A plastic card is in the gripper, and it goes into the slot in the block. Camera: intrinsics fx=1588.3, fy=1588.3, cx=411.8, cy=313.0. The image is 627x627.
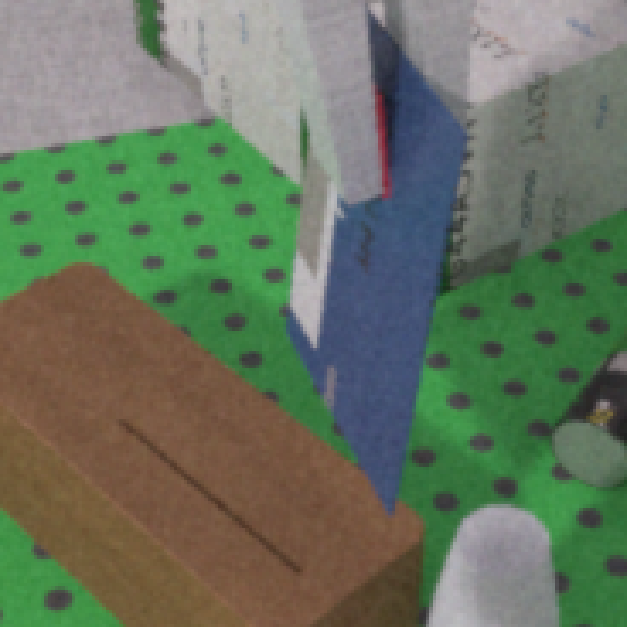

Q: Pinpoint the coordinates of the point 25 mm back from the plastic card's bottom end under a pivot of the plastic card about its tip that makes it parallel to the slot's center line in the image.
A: (337, 325)
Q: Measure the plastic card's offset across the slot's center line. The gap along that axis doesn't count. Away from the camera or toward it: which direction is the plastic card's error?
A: Away from the camera.
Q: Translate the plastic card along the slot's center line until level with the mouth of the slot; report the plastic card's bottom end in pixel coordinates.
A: (336, 447)
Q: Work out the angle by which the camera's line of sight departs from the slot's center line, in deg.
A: 42
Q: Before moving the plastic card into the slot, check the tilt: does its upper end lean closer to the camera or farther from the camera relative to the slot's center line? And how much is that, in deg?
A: 1 degree farther
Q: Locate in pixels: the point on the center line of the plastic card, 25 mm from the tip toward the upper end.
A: (351, 324)
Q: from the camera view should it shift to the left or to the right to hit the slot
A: to the left
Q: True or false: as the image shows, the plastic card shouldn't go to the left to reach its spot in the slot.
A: False
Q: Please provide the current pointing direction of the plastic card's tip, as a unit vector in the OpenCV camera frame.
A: [-0.14, 0.76, 0.64]
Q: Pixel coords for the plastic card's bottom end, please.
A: (336, 419)
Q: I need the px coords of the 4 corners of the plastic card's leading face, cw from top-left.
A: (288, 336), (292, 336), (390, 510), (386, 511)
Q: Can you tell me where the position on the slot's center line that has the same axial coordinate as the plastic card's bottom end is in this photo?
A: (204, 464)
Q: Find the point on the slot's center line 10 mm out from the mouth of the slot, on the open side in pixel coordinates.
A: (203, 457)
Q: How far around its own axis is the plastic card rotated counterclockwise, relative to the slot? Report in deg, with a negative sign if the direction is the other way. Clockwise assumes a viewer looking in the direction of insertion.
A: -21
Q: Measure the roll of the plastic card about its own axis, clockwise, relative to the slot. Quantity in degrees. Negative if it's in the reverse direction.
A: 21
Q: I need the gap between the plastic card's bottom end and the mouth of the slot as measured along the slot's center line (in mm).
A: 8
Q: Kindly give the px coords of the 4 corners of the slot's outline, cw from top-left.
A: (120, 424), (125, 420), (299, 567), (294, 571)
